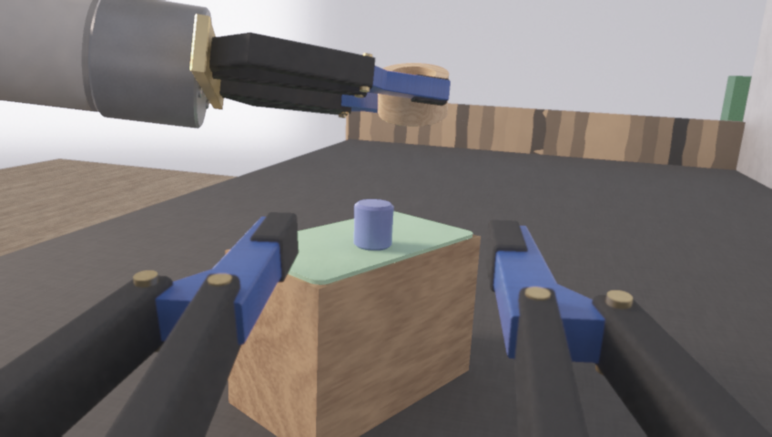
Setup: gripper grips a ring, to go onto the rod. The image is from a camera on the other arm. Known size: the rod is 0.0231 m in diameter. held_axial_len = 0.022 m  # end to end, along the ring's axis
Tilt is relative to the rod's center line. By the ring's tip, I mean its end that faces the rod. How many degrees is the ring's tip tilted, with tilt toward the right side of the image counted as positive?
3°

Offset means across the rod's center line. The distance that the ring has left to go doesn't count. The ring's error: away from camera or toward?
Toward the camera.

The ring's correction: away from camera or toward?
Away from the camera.

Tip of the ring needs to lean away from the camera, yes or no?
No

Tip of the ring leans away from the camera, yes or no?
Yes

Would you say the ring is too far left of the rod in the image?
No

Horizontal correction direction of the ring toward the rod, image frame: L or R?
L

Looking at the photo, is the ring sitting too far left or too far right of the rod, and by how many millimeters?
Too far right, 19 mm
